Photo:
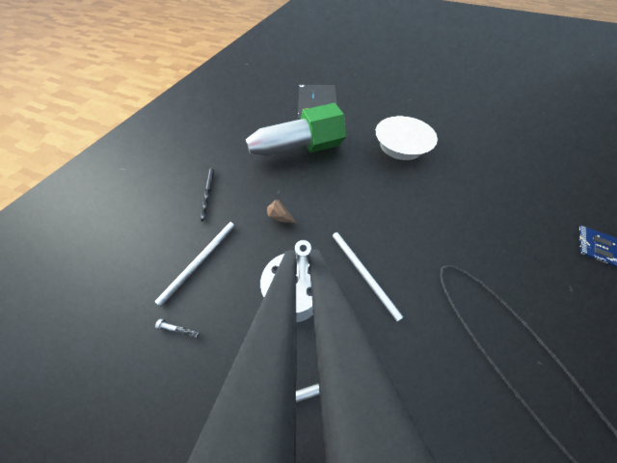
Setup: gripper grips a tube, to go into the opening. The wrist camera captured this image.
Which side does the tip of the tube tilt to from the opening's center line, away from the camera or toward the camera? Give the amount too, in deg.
away, 16°
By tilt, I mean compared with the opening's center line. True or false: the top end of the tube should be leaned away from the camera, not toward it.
True
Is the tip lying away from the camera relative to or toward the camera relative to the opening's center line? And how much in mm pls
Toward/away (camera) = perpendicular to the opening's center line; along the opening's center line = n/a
away, 1 mm
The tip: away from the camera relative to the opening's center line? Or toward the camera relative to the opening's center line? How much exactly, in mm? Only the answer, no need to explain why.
away, 1 mm
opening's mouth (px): x=293, y=279
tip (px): x=302, y=275
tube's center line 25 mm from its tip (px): x=302, y=271
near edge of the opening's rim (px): x=293, y=284
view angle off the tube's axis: 7°
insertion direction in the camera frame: [0.00, 0.54, 0.84]
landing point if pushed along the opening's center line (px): x=302, y=277
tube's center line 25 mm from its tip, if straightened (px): x=301, y=260
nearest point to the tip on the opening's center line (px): x=293, y=278
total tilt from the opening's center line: 16°
